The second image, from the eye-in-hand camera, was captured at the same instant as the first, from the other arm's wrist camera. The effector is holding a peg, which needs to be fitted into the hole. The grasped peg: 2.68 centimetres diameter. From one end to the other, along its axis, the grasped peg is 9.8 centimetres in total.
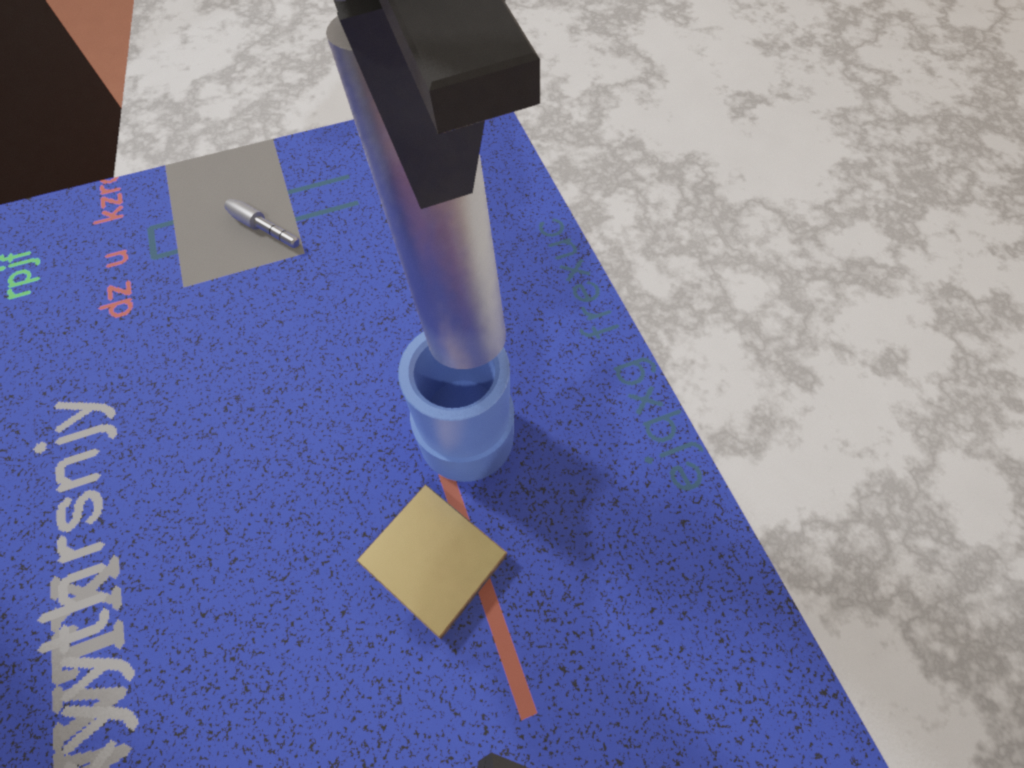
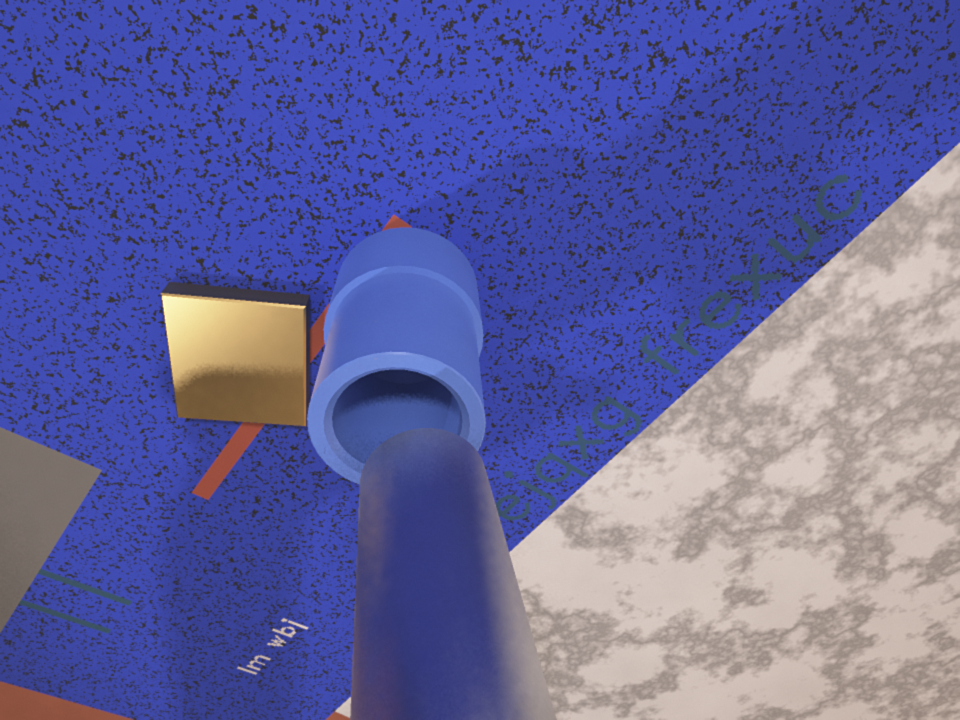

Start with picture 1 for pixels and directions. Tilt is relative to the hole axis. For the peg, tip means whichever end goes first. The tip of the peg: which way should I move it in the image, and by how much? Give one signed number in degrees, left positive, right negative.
4°

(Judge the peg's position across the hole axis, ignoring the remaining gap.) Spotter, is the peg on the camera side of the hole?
No

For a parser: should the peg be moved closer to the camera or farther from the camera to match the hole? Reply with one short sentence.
It should be moved closer to the camera.

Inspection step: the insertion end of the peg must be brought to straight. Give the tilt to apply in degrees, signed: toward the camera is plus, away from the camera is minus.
-10°

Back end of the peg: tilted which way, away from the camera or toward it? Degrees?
Away from the camera, 10°
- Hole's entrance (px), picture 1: (454, 368)
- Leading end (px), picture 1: (467, 338)
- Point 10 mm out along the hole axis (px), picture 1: (451, 355)
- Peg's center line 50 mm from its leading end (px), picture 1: (438, 217)
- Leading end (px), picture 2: (423, 483)
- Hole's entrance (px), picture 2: (397, 427)
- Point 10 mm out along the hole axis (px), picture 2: (395, 456)
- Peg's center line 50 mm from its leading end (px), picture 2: (447, 683)
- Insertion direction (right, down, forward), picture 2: [-0.07, -0.53, 0.85]
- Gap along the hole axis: 16 mm
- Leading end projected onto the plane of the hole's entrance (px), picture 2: (424, 436)
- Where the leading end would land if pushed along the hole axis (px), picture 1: (470, 359)

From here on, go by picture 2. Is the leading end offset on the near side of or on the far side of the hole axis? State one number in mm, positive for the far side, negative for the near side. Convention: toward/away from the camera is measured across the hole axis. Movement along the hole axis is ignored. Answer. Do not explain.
2

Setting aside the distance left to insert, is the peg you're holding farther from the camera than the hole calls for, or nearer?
Farther

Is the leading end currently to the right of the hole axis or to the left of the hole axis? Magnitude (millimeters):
Right, 6 mm

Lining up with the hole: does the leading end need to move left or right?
Left

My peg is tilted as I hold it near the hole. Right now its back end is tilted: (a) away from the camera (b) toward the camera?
b

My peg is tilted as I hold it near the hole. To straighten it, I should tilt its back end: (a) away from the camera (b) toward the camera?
a
